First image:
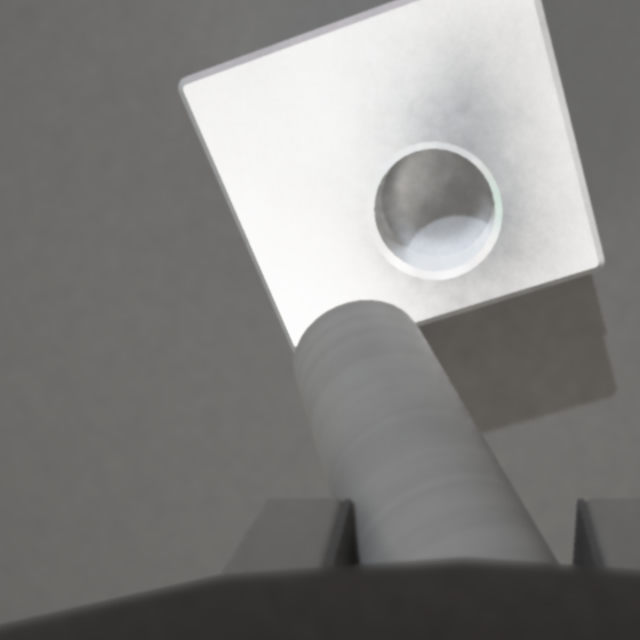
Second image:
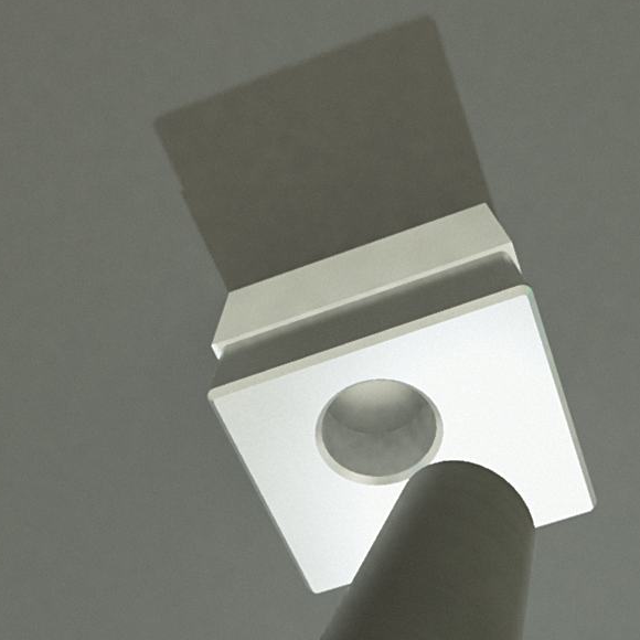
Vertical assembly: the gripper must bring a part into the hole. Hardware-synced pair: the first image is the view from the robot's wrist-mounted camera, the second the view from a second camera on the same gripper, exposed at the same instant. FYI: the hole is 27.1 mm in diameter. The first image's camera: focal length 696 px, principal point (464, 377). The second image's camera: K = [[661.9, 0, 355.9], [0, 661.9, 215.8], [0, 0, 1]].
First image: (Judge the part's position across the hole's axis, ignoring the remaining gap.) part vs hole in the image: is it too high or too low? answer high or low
low
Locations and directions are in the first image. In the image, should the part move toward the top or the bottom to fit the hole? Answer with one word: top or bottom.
top
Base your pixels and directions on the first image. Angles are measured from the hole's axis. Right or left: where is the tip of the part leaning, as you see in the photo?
left
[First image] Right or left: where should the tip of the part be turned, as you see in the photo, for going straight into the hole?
right
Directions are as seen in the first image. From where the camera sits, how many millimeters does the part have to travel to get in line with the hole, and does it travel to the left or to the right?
11.2 mm, to the right
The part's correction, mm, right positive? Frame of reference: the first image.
11.2 mm
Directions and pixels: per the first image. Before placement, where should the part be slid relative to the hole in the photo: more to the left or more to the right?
It should be slid more to the right.
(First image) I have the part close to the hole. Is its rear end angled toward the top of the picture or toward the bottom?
Bottom
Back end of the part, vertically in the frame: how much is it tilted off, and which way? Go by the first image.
13.5°, down
